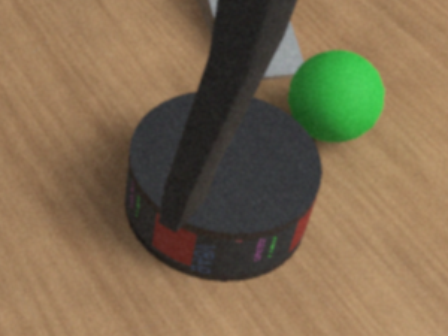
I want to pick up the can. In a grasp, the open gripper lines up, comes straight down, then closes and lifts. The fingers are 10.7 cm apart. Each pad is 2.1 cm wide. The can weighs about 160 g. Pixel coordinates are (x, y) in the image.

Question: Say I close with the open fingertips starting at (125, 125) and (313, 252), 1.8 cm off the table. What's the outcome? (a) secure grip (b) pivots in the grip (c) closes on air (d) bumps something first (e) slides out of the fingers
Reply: a
